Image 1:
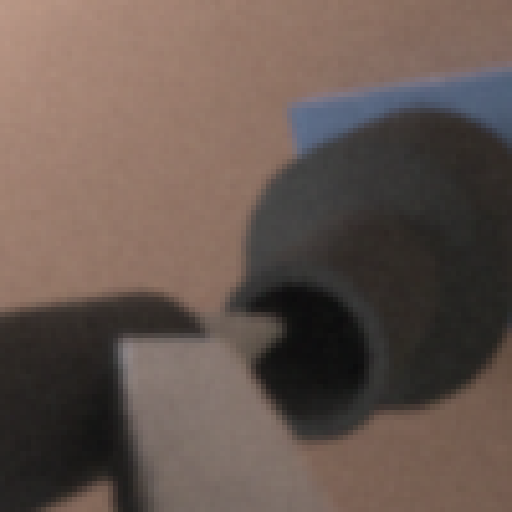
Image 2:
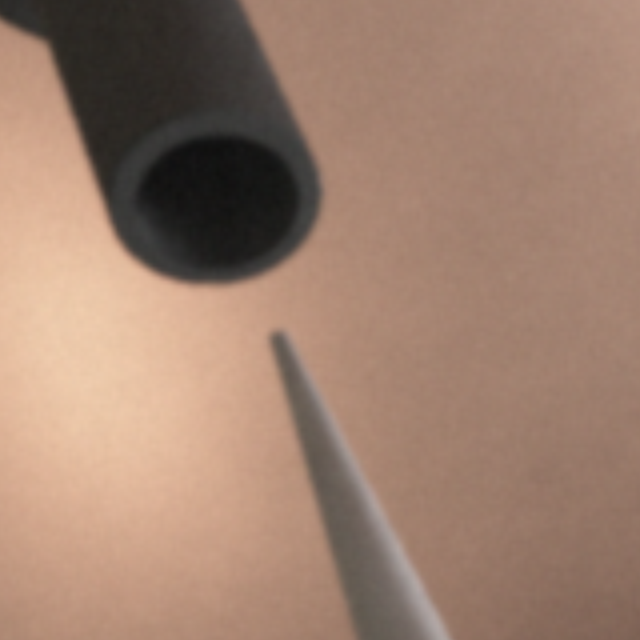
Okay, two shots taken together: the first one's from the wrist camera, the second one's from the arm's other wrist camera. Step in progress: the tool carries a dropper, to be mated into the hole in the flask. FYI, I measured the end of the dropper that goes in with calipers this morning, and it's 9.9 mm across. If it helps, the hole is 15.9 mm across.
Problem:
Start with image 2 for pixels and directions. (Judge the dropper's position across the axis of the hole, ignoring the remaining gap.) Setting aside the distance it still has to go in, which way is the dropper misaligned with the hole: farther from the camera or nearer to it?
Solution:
Farther

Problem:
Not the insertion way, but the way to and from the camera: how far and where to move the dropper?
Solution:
5.1 mm closer to the camera

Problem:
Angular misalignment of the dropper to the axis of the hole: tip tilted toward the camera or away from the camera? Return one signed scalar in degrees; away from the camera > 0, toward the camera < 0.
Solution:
-7.3
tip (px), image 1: (272, 328)
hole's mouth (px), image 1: (301, 350)
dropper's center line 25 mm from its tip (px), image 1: (216, 346)
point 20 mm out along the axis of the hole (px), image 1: (264, 391)
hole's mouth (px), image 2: (219, 205)
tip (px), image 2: (278, 336)
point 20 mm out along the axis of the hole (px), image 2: (280, 352)
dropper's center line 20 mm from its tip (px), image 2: (347, 507)
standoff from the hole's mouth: 13.3 mm
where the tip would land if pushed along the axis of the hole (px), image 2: (240, 243)
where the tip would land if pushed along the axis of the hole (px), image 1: (296, 306)

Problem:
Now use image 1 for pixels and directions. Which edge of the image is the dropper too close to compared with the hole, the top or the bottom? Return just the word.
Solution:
top

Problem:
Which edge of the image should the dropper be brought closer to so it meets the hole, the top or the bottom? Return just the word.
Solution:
bottom
